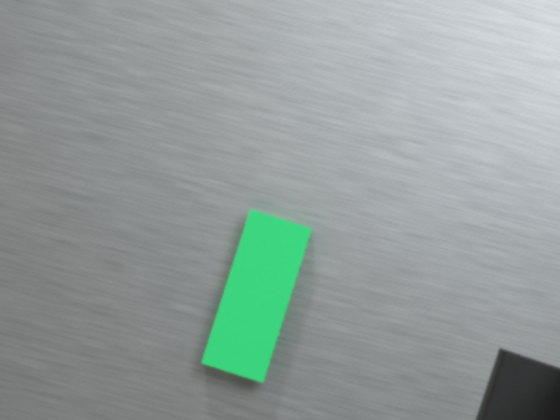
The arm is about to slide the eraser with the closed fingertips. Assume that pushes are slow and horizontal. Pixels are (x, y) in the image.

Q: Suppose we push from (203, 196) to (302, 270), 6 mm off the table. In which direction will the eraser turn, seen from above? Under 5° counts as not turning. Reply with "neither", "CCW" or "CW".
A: CW
